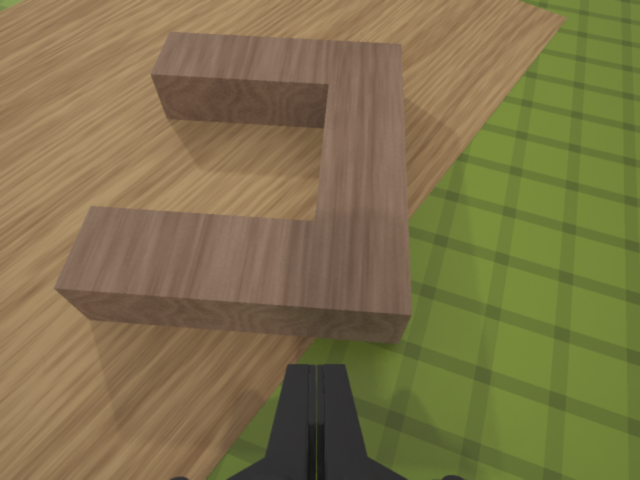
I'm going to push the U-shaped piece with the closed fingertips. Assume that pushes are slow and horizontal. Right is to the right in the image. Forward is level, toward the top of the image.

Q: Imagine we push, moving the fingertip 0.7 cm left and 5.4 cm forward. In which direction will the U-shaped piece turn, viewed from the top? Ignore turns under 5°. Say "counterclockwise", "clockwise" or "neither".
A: neither
